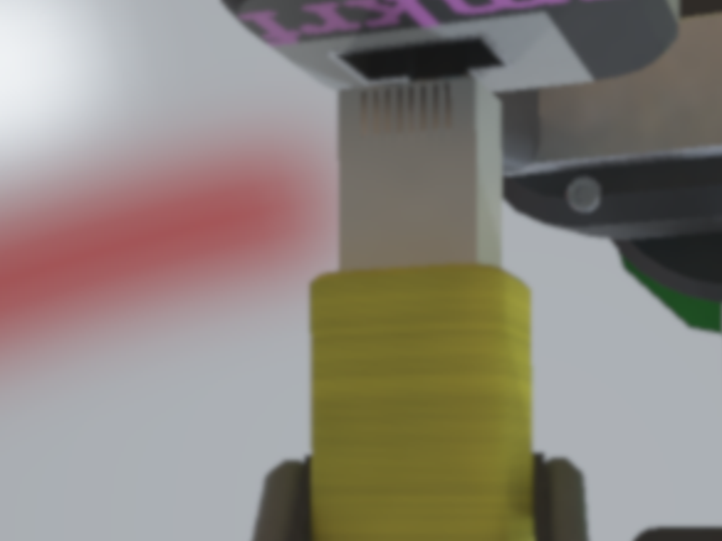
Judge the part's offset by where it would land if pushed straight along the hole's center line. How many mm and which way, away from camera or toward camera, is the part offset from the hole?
3 mm away from the camera.
